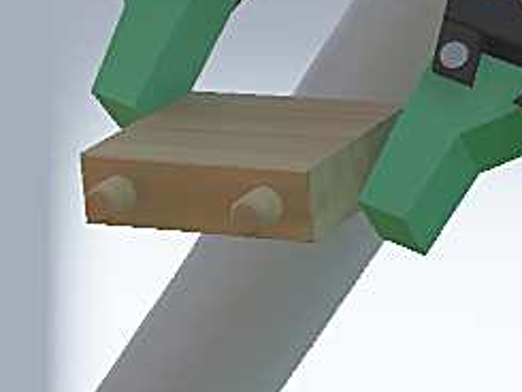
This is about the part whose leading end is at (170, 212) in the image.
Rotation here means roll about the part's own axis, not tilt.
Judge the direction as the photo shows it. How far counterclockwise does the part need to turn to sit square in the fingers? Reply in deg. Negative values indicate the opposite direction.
-17.6
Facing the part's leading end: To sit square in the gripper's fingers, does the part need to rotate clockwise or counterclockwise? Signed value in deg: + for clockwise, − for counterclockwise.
17.6
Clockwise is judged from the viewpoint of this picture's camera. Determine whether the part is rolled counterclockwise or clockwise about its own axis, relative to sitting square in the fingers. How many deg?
17.6° counterclockwise
